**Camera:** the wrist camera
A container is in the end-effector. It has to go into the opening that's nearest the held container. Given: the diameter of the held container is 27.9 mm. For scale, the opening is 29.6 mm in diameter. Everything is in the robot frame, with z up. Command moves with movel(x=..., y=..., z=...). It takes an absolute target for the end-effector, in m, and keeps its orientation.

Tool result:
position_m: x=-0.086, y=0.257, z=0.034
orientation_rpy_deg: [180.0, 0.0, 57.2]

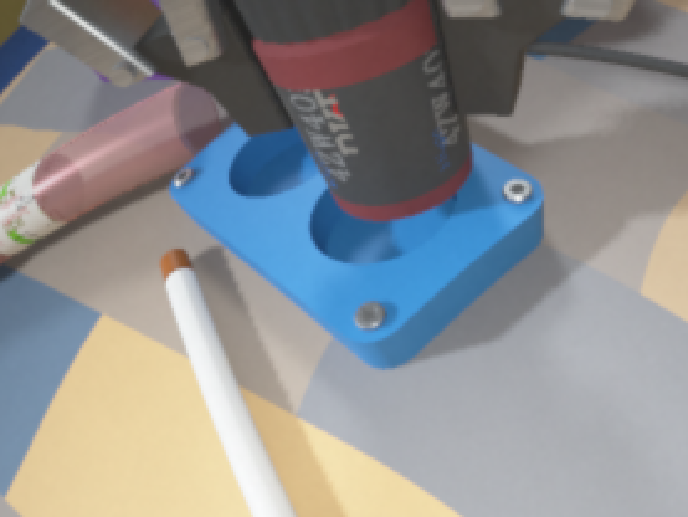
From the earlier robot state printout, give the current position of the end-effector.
x=-0.086, y=0.257, z=0.034
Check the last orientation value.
[180.0, 0.0, 57.2]
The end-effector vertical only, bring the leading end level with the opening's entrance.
movel(x=-0.086, y=0.257, z=0.033)
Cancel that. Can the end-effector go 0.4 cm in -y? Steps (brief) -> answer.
Now at x=-0.086, y=0.257, z=0.034
Move by x=0.000, y=-0.004, z=0.000
x: -0.086 + 0.000 = -0.086
y: 0.257 - 0.004 = 0.253
z: 0.034 + 0.000 = 0.034
Answer: movel(x=-0.086, y=0.253, z=0.034)
